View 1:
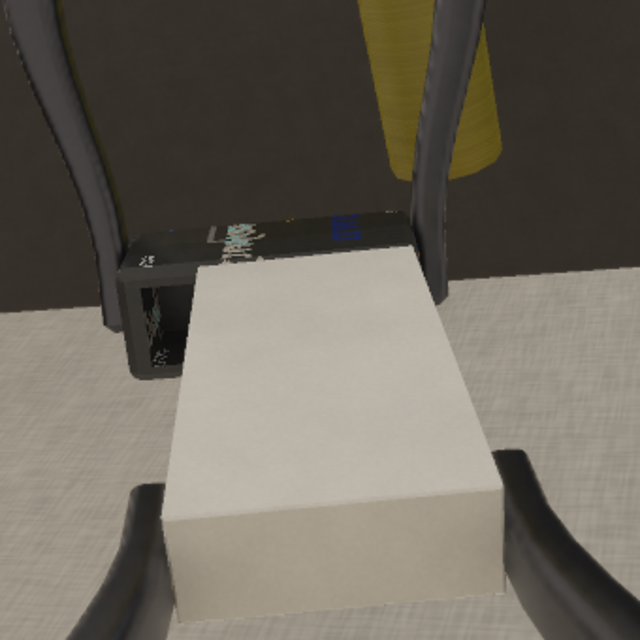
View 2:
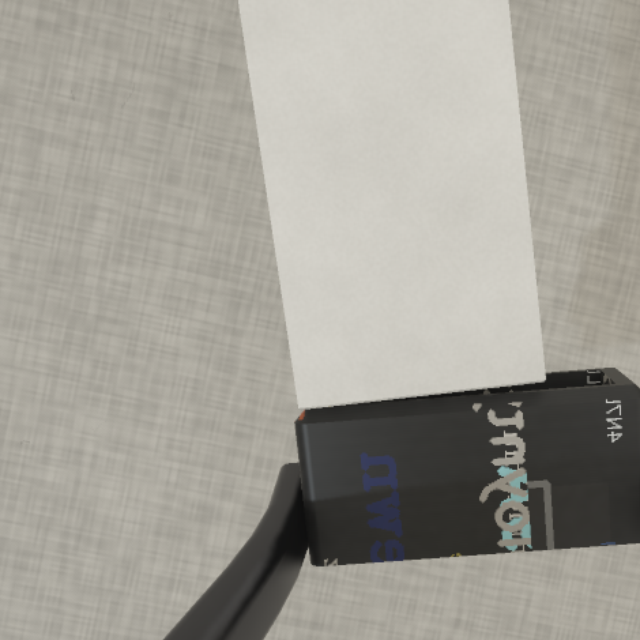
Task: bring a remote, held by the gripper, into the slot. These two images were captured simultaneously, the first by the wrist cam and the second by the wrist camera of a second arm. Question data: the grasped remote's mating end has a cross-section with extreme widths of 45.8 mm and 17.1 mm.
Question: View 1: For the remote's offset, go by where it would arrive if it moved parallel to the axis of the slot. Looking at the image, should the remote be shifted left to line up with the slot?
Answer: Yes

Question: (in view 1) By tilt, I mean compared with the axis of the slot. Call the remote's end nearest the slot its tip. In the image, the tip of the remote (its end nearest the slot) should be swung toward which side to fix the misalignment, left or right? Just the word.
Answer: right

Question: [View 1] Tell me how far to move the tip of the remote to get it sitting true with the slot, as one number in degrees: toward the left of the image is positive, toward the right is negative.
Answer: -2°

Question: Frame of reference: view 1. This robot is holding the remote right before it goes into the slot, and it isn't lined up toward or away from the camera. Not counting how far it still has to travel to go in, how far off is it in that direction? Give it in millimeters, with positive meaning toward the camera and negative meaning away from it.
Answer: +7.2 mm

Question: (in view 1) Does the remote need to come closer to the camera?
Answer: No.

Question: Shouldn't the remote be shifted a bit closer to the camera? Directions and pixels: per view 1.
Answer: No
